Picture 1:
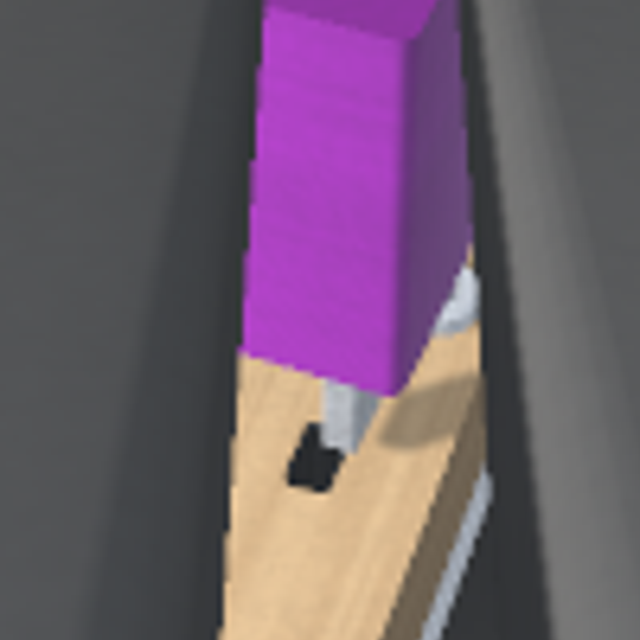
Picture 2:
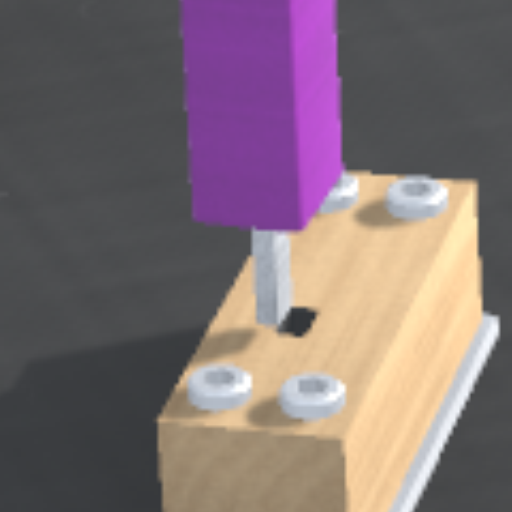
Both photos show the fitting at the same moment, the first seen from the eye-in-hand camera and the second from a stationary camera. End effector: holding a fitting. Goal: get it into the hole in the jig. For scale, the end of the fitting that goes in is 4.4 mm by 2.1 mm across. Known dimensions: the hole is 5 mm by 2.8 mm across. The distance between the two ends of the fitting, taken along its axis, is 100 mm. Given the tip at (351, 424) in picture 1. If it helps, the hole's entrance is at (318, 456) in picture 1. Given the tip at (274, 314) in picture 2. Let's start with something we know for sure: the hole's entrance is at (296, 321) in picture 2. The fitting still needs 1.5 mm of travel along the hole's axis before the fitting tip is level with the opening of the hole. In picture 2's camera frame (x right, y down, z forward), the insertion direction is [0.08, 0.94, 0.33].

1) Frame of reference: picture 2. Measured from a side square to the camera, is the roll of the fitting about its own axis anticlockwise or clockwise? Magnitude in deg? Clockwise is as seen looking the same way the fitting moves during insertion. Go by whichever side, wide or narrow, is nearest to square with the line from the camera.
Unclear from this view: probably between 47° clockwise and 6° clockwise. I'd look again from closer, or from another side.
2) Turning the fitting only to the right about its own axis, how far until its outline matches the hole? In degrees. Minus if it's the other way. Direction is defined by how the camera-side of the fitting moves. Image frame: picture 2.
3
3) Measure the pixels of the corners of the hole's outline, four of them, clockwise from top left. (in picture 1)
(309, 420), (352, 431), (327, 493), (283, 481)
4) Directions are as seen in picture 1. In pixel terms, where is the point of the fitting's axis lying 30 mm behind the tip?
(357, 63)
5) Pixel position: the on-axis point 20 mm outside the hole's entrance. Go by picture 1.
(322, 232)
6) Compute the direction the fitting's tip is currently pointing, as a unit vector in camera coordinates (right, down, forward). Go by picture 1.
[0.00, 0.79, 0.61]
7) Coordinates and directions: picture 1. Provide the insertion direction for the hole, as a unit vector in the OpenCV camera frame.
[-0.01, 0.80, 0.61]
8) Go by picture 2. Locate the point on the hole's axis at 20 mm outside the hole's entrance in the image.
(283, 122)
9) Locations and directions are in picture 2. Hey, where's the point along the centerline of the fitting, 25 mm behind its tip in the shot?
(261, 63)
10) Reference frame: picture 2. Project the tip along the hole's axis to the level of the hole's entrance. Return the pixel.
(275, 330)
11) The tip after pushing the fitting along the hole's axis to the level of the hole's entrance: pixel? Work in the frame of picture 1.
(351, 440)
